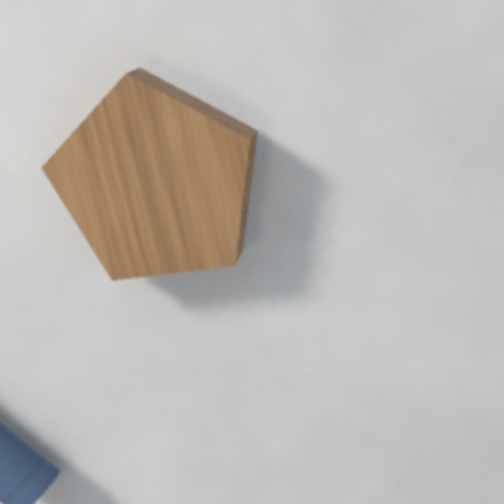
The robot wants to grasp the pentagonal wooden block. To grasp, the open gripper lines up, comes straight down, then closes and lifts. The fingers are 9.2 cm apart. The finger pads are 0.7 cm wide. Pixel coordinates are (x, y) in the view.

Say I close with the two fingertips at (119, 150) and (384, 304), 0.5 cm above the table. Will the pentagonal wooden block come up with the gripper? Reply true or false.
false
